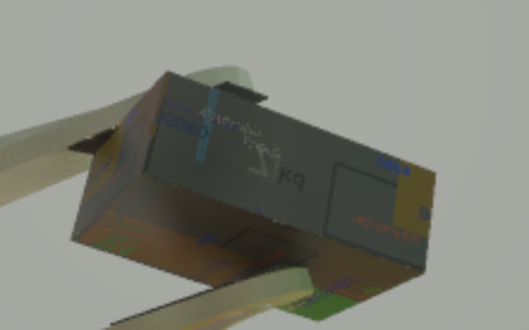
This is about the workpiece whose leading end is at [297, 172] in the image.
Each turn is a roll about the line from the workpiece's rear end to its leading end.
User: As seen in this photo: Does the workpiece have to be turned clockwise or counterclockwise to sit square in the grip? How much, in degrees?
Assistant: 29° counterclockwise
